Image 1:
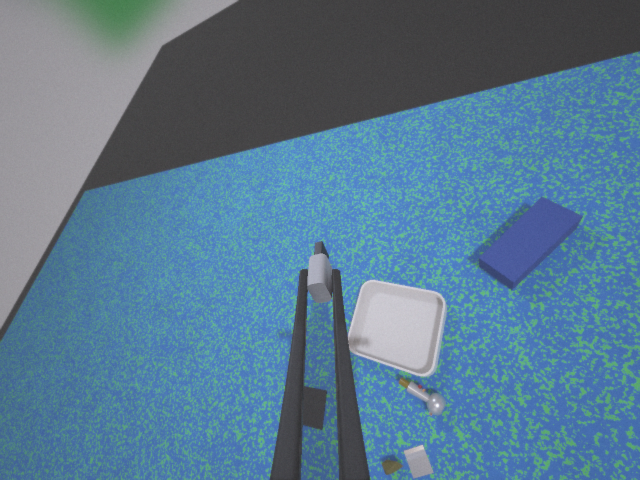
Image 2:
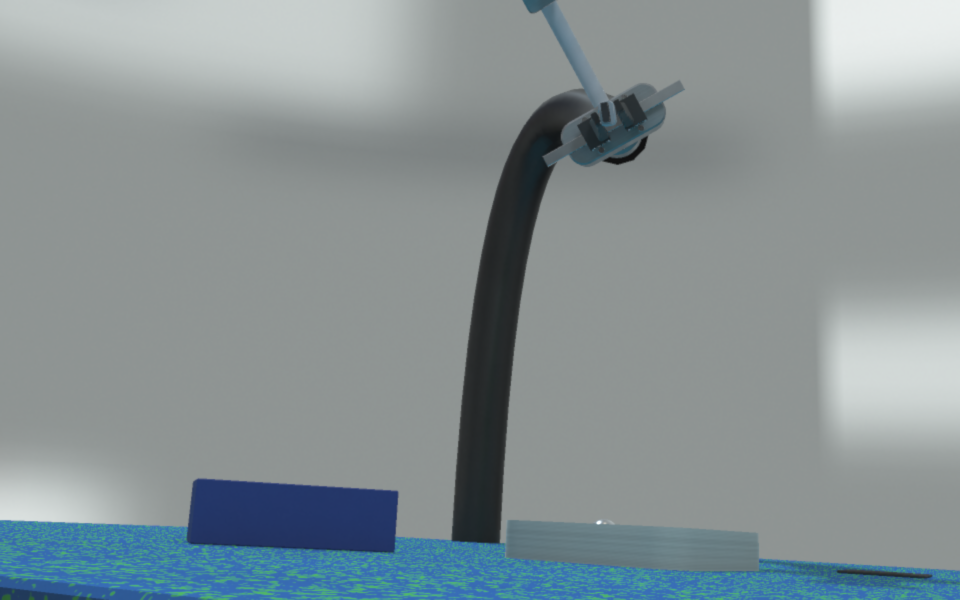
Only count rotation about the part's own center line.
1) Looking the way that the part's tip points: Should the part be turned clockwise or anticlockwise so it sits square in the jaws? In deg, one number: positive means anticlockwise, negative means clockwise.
-20
